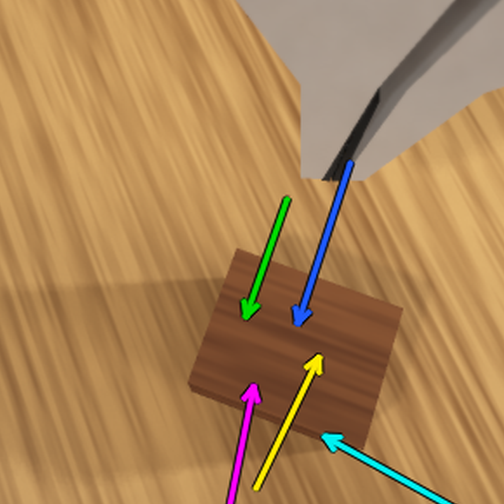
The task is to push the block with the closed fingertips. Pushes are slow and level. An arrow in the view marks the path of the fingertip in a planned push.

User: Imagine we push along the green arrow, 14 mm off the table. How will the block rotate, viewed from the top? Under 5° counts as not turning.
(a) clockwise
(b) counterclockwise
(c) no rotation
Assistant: b

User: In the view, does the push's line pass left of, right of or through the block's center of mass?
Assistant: Left of it

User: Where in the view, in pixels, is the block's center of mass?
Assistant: (290, 352)

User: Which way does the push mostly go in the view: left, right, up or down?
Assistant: down

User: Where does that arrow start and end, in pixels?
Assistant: From (287, 199) to (246, 316)
